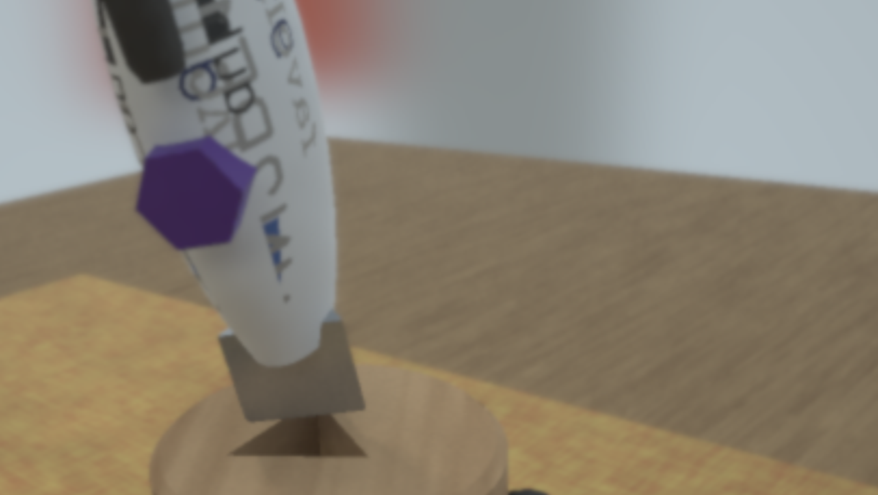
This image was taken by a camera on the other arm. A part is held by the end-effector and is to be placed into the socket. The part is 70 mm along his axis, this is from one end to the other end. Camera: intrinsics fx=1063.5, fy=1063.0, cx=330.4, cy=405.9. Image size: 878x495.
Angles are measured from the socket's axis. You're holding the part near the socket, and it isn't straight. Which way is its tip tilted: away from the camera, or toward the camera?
away
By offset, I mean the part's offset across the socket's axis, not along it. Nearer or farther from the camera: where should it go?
nearer
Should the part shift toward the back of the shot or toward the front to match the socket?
Toward the front
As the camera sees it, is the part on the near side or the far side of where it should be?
the far side
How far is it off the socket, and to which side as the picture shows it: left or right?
2 mm to the right
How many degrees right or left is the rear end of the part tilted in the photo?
10° left.
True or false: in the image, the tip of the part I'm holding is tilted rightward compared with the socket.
True
